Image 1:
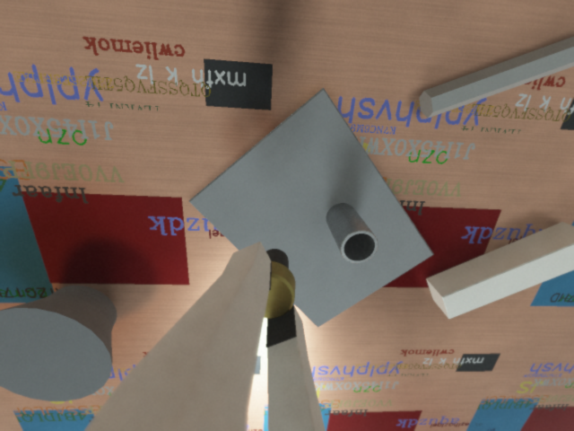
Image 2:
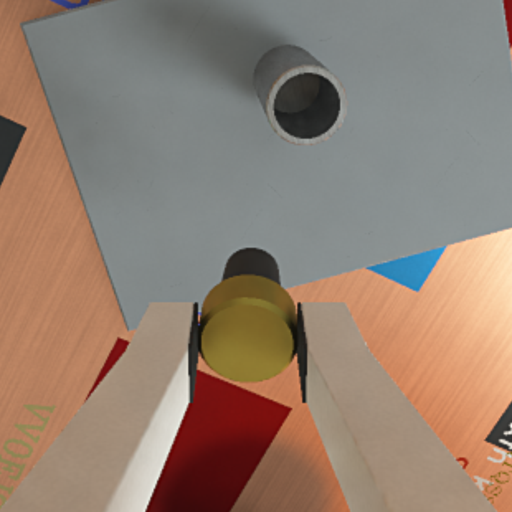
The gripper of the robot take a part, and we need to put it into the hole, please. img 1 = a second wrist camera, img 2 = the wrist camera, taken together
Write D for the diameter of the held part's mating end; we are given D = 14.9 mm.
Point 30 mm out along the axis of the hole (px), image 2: (331, 139)
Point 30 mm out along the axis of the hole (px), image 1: (382, 285)
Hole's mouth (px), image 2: (307, 106)
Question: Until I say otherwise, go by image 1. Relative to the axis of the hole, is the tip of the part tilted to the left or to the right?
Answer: Right
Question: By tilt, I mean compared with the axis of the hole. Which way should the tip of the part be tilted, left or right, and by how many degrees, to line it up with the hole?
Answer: Left, 6 degrees
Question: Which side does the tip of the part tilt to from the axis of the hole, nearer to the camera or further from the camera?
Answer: Further
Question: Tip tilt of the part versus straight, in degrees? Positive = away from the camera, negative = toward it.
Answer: +6°
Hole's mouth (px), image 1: (359, 247)
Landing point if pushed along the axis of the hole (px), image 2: (250, 266)
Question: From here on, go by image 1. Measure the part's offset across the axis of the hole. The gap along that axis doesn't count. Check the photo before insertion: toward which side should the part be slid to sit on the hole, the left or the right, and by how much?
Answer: The right, 41.0 mm
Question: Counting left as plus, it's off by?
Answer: 41.0 mm
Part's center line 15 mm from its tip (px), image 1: (271, 277)
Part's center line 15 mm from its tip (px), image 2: (249, 305)
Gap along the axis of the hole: 2.7 mm
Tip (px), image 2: (251, 271)
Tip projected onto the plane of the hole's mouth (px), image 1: (274, 257)
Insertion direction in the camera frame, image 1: [-0.07, -0.40, 0.92]
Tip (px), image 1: (275, 260)
